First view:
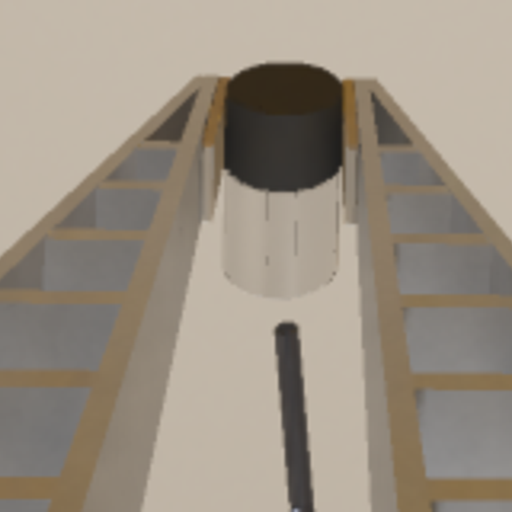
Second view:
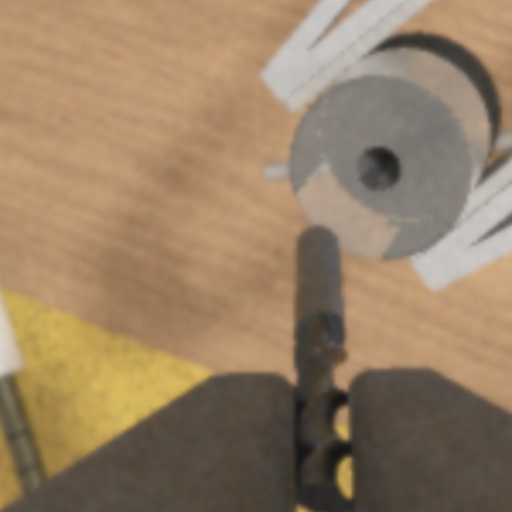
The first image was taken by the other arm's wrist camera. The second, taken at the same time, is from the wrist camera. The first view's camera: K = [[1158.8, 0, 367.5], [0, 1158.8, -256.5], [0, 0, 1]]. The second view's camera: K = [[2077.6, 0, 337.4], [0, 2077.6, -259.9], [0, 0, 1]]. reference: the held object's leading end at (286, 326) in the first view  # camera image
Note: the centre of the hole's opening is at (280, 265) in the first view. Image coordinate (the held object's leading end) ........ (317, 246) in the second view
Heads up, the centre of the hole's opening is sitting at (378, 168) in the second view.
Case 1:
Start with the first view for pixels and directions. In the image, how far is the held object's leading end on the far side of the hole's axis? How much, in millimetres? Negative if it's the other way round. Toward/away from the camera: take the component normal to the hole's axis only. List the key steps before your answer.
The first view: leading end at (286, 326), hole at (280, 265)
The second view: leading end at (317, 246), hole at (378, 168)
Let g be the gap along the axis, d the offset away from the first view's camera, and s the offset to the right in the first view
s ≈ 0.9 mm
In the first view it looks 7.3 mm out along the axis: 0.84 g - 0.54 d = 7.3
In the second view it looks 7.2 mm out along the axis: 0.26 g + 0.93 d + 0.25 s = 7.2
Solving: g = 11.5 mm, d = 4.3 mm
=> 4.3

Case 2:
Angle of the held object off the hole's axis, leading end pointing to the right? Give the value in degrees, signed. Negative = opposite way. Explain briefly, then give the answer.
Leading end at (286, 326)
20 mm back along its center line: (299, 478)
If it were straight, that would be at (282, 463)
The difference has a component of 16.9 px to the right
At about 7.57 px/mm, that's 16.9 / 7.57 = 2.2 mm
Its back end leans asin(2.2 / 20) = 6° that way, so its leading end points to the left
=> -6

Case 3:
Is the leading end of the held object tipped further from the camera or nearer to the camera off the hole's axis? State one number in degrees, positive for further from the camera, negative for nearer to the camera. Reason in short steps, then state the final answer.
Leading end at (286, 326)
20 mm back along its center line: (299, 478)
If it were straight, that would be at (282, 463)
The difference has a component of 18.2 px nearer to the camera
At about 5.8 px/mm, that's 18.2 / 5.8 = 3.1 mm
Its back end leans asin(3.1 / 20) = 9° that way, so its leading end points further from the camera
=> 9
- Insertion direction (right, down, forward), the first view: [0.04, -0.99, -0.15]
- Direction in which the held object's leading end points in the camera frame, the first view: [-0.09, -1.00, 0.00]
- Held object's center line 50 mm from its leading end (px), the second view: (324, 493)
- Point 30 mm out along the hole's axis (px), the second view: (305, 268)
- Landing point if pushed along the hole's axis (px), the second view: (344, 210)
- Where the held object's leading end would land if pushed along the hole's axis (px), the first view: (288, 245)
